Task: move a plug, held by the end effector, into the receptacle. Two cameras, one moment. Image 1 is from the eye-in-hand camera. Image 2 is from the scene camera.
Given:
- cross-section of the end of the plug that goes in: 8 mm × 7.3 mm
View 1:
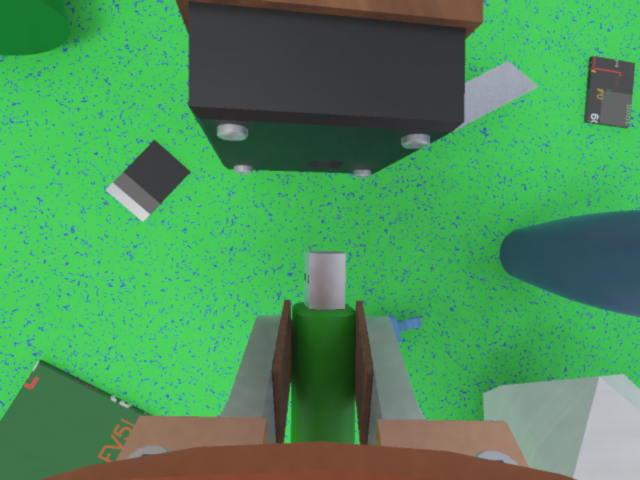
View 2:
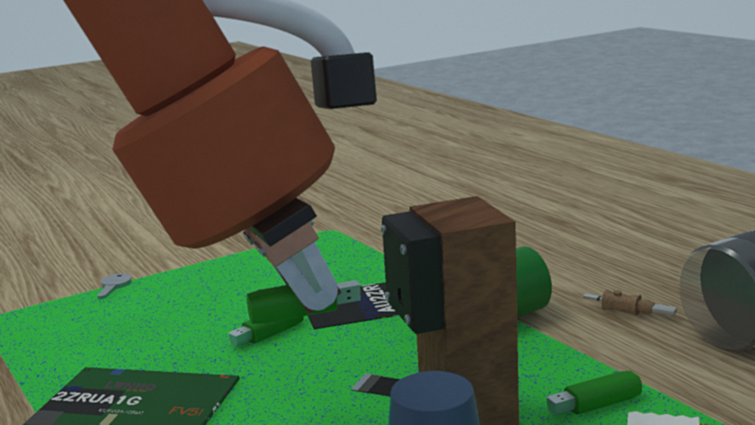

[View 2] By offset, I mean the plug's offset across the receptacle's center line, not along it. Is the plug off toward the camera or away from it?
toward

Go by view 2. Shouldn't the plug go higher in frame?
No

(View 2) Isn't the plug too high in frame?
Yes

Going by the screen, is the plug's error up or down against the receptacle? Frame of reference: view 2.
The error is up on the screen.
